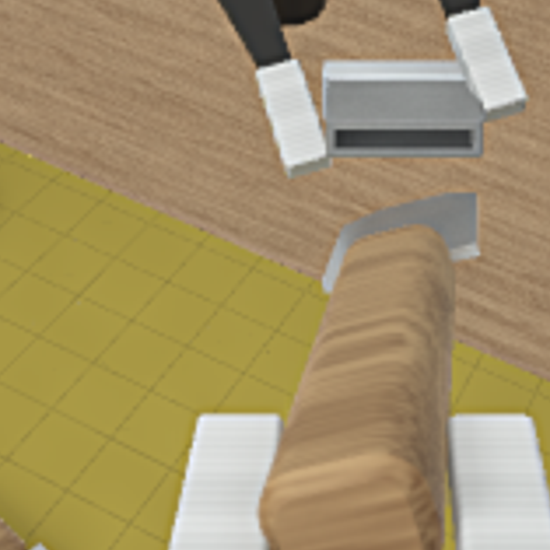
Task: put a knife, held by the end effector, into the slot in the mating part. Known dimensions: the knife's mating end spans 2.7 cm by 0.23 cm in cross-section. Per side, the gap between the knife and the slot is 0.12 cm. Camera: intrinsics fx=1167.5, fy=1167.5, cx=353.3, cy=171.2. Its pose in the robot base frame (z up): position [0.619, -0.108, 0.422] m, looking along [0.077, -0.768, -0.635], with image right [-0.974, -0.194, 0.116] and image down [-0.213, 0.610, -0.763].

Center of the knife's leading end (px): (412, 204)
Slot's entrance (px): (404, 139)
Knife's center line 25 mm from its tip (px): (405, 240)
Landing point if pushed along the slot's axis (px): (409, 172)
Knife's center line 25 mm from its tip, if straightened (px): (417, 261)

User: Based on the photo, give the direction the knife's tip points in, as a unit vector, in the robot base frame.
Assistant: [0.03, -0.91, -0.42]

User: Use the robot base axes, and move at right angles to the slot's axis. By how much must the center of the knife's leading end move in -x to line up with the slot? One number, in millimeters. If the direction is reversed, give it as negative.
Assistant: -2

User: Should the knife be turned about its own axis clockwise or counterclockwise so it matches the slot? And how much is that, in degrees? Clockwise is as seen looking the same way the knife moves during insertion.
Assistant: Clockwise, 16.7°

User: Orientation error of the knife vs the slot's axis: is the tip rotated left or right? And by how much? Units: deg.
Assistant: Right, 4.2°

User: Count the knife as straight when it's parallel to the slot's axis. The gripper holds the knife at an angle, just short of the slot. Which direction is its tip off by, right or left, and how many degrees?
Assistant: Right, 4.2 degrees

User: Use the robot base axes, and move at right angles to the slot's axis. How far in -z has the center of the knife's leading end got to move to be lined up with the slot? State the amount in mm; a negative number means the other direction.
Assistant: -7

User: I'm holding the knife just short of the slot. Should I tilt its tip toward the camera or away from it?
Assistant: Toward the camera.

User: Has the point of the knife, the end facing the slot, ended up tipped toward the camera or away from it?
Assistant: Away from it

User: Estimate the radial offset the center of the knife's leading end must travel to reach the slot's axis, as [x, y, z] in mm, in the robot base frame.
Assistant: [2.4, -1.7, 7.1]

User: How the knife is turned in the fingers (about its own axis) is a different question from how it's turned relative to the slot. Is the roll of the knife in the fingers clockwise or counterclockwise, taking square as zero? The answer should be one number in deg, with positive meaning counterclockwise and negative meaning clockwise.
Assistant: 16.3

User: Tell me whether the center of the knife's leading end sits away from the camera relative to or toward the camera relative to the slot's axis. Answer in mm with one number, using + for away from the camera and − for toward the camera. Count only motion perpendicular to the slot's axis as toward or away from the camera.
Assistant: 8
